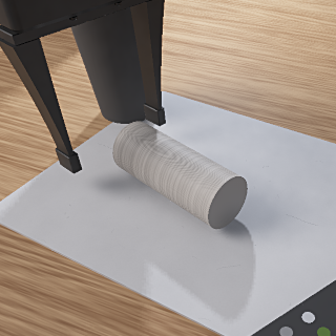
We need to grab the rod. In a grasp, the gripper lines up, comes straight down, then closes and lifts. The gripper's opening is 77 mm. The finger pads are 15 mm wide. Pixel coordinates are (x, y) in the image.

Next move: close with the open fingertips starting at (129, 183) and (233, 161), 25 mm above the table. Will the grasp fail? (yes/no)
yes
